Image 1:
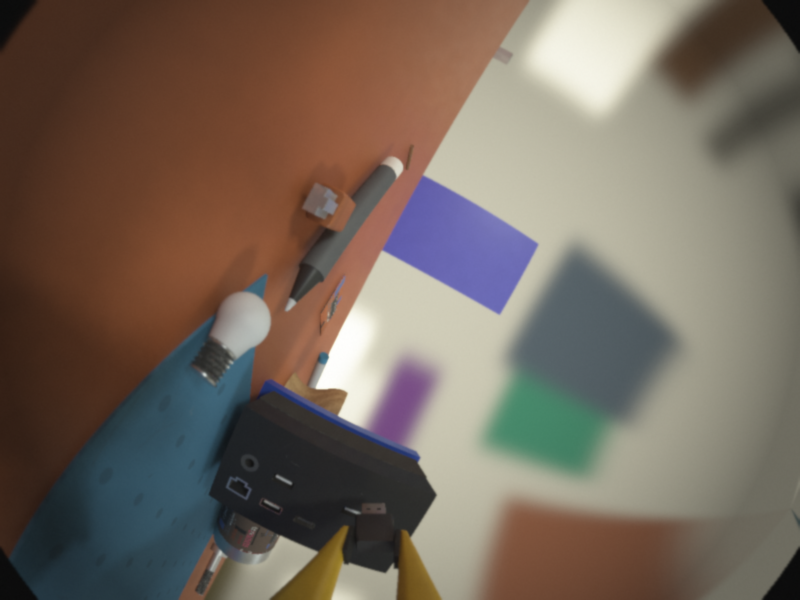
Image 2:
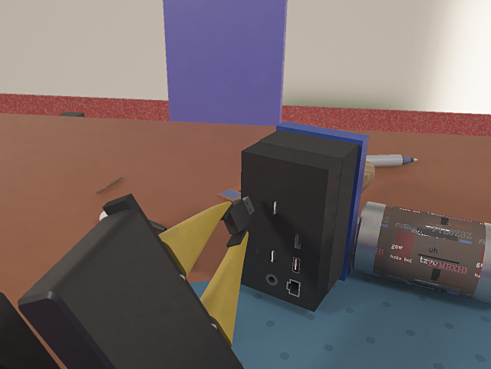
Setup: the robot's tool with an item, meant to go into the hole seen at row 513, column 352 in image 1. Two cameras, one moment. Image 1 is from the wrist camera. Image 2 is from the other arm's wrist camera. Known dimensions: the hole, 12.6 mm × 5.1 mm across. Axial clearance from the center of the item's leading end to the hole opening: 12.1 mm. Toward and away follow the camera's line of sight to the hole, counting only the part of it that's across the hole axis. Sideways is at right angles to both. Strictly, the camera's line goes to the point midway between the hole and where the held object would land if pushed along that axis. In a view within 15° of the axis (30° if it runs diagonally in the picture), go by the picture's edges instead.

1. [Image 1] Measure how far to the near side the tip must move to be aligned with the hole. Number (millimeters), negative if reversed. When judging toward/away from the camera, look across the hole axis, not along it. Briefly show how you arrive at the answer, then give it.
Image 1: tip at (373, 506), hole at (352, 513)
Image 2: tip at (249, 204), hole at (275, 209)
Let g be the gap along the axis, d the offset away from image 1's camera, and s the offset to the right in image 1
s ≈ 11.9 mm
In image 1 it looks -3.9 mm out along the axis: 0.52 g + 0.85 d - 0.05 s = -3.9
In image 2 it looks 12.3 mm out along the axis: 0.6 g - 0.75 d - 0.28 s = 12.3
Solving: g = 12.0 mm, d = -11.2 mm
Final answer: -11.2
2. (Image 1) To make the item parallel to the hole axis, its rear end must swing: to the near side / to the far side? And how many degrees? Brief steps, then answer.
If it were straight, the item would be seen about 30° from end-on
It's seen about 36° from end-on
Its rear end leans 36 - 30 = 6° to the far side, so its tip points to the near side
Final answer: 6° to the near side
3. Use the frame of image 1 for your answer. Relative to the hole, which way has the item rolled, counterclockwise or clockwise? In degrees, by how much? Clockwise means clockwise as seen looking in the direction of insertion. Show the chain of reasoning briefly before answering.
Across its tip, its midline runs from (361, 506) to (384, 506)
Matched to the hole, that would run from (363, 502) to (383, 509)
So it's rolled about 27° counterclockwise
Final answer: 27° counterclockwise
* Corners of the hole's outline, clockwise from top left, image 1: (343, 505), (364, 513), (360, 519), (340, 512)
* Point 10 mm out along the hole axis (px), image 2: (269, 214)
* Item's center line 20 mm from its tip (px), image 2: (238, 215)
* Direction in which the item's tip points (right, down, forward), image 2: [0.41, -0.36, 0.83]
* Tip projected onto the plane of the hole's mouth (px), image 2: (257, 198)
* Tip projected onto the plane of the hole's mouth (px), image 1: (371, 496)
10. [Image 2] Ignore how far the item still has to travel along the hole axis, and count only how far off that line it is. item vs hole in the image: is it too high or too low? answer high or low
high
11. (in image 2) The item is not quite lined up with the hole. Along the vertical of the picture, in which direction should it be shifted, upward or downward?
Downward
